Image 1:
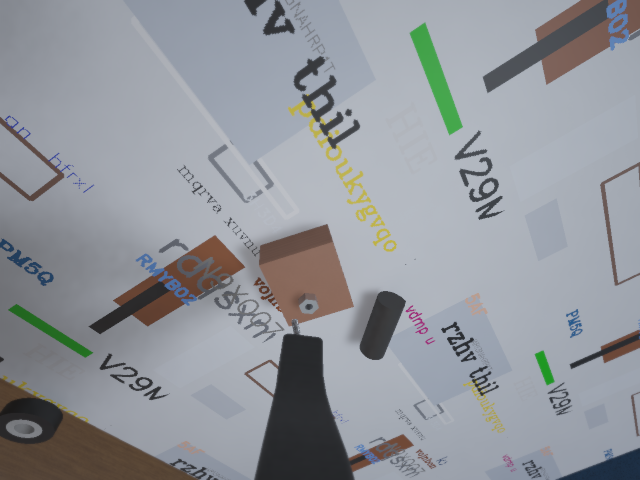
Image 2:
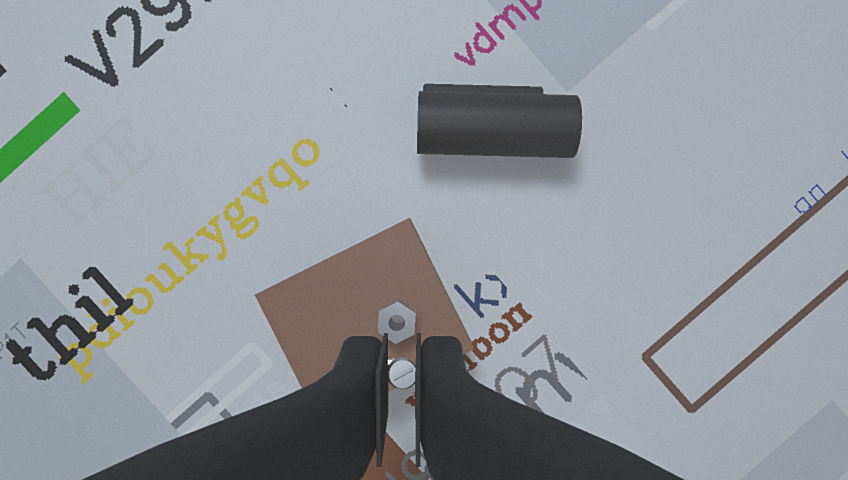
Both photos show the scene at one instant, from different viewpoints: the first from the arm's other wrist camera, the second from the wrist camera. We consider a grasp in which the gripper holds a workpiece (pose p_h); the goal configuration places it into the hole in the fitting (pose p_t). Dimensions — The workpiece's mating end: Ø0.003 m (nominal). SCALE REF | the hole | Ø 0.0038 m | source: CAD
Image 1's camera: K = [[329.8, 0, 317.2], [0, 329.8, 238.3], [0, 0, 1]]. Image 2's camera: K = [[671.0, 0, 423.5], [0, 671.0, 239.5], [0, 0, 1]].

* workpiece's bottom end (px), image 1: (294, 320)
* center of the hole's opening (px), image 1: (308, 306)
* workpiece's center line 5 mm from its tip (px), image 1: (296, 330)
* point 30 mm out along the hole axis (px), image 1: (315, 358)
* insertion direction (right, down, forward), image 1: [-0.11, -0.50, 0.86]
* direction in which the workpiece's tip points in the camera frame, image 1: [-0.21, -0.63, 0.74]
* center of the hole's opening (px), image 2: (396, 322)
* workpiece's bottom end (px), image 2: (391, 365)
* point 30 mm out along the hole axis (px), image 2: (390, 348)
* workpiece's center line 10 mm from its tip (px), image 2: (397, 369)
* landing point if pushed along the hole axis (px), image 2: (393, 355)
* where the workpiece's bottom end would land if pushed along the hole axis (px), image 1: (293, 304)
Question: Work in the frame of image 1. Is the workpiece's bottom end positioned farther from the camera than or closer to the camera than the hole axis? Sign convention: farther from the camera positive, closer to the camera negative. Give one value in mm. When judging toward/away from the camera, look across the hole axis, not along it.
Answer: -2.3
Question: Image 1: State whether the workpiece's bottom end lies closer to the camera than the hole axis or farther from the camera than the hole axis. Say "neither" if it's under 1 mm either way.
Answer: closer
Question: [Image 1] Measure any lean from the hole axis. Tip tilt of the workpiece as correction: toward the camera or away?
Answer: As correction, the tip should be tilted 10° away from the camera.
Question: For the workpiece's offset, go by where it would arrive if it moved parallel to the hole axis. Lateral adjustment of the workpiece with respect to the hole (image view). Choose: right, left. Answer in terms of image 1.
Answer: Right
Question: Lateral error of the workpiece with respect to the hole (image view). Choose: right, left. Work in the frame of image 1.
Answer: Left
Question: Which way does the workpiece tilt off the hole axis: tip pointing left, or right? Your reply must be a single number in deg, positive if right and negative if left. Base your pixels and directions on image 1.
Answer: -6
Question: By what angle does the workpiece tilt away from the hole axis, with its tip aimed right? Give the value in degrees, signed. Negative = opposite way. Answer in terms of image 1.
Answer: -6
